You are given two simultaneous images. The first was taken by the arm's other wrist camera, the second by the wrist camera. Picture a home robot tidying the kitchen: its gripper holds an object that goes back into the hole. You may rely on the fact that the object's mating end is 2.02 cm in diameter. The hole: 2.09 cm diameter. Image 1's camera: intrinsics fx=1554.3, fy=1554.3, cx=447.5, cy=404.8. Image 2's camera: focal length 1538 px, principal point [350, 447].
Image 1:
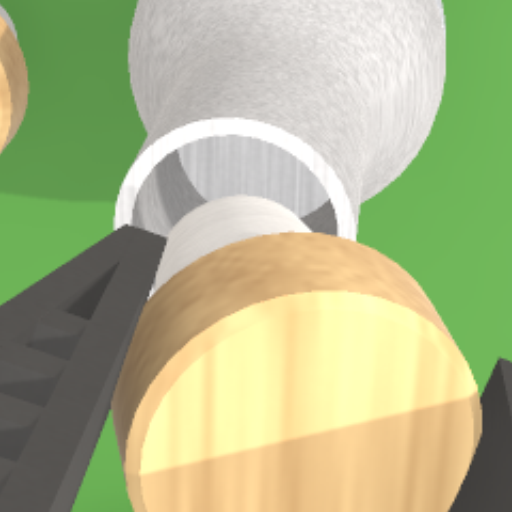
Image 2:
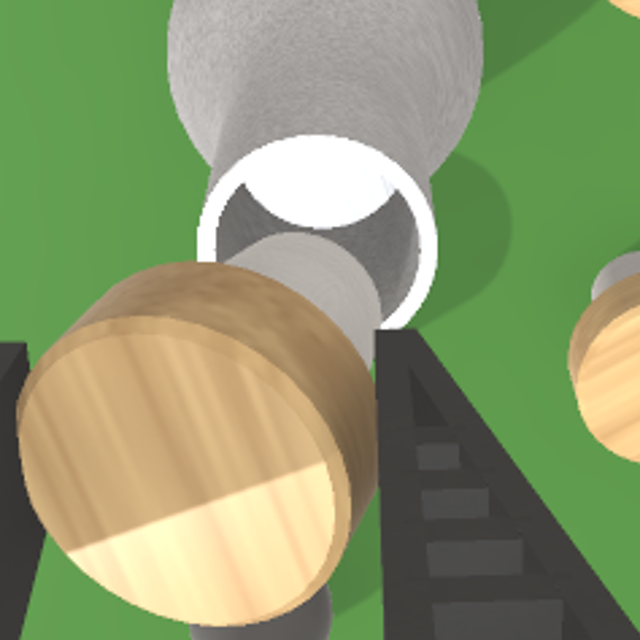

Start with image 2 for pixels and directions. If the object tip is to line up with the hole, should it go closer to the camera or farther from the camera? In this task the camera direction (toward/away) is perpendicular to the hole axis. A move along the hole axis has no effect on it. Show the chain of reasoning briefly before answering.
Image 2: tip at [304, 307], hole at [317, 251]
Image 1: tip at [237, 270], hole at [235, 235]
Let g be the gap along the axis, d the offset away from image 2's camera, and s the offset to the right in image 2
s ≈ -1.0 mm
In image 2 it looks 5.3 mm out along the axis: 0.39 g + 0.92 d + 0.01 s = 5.3
In image 1 it looks 3.1 mm out along the axis: 0.37 g - 0.92 d - 0.12 s = 3.1
Solving: g = 10.9 mm, d = 1.1 mm
So: Closer
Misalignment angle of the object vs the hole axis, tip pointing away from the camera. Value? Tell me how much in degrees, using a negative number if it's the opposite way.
-2
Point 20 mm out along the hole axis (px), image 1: [210, 314]
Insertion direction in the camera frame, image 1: [-0.01, -0.45, 0.89]
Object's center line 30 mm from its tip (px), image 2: [186, 468]
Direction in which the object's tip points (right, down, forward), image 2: [0.29, -0.50, 0.82]
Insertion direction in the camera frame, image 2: [0.00, -0.50, 0.86]
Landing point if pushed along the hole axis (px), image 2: [306, 261]
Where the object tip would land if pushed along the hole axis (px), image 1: [249, 229]
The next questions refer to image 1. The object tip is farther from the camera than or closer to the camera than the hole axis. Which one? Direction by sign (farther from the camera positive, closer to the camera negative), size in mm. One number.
-1.0
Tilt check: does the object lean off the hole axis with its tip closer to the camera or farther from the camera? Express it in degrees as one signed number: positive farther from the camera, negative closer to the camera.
0
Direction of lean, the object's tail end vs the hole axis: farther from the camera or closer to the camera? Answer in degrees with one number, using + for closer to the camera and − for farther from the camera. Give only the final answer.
0
